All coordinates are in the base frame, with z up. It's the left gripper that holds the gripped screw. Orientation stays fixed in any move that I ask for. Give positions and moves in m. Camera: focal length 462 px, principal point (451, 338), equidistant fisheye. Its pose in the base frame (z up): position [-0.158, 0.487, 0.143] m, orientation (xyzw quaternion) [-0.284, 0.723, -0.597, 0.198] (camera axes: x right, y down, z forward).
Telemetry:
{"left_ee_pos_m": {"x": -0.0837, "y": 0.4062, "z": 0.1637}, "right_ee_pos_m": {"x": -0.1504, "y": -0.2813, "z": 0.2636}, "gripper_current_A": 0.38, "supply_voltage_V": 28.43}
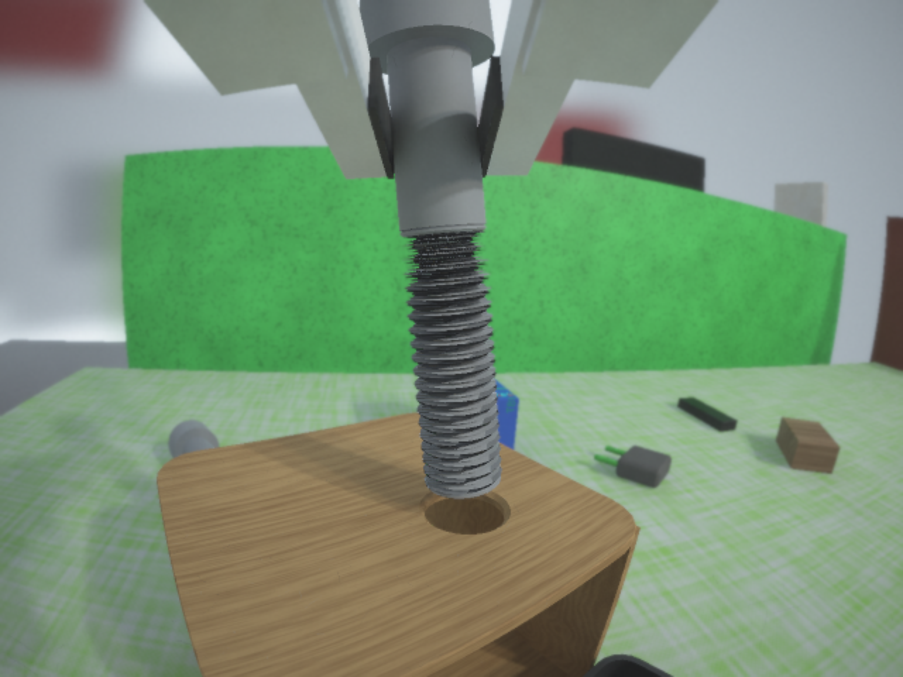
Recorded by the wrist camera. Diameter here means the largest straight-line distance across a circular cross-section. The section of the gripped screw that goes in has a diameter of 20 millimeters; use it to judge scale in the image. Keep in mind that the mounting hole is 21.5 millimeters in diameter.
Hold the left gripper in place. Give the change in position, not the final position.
{"x": 0.0000, "y": 0.0000, "z": 0.0000}
